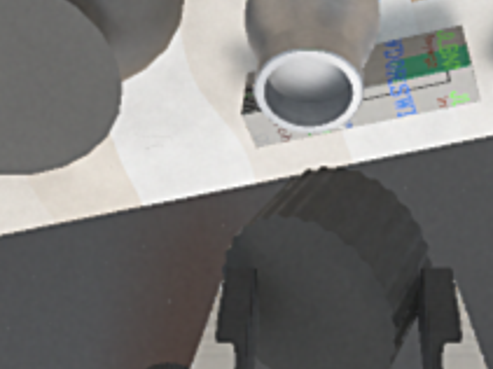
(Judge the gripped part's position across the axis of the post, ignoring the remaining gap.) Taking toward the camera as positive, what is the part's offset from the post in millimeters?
2.2 mm
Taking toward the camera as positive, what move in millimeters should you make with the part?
-2.2 mm
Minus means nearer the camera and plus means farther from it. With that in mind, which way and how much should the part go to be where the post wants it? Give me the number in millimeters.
+2.2 mm
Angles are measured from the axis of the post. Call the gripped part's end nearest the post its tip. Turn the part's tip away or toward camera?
toward
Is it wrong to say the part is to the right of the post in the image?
No
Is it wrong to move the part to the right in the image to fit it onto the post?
Yes
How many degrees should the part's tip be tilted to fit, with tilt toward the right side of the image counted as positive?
-26°
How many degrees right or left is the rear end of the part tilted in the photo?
26° left.
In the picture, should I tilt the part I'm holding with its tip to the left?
Yes
